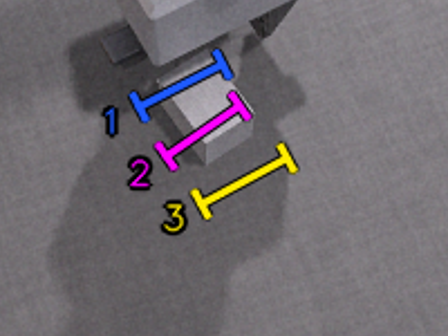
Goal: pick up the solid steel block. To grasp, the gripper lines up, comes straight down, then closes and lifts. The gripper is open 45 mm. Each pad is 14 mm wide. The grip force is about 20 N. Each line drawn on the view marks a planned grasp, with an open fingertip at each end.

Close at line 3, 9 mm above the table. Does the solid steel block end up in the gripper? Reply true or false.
false
